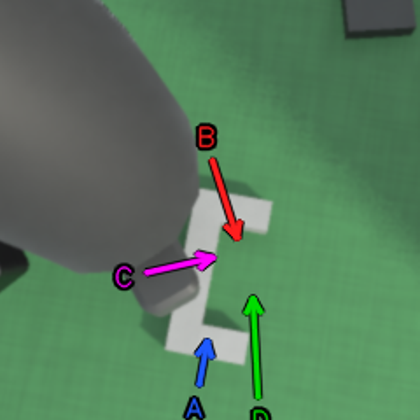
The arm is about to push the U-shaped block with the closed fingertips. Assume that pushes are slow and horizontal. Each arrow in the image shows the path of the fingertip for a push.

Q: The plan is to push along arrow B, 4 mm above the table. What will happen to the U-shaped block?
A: It slides, and turns clockwise by about 15° (seen from above).
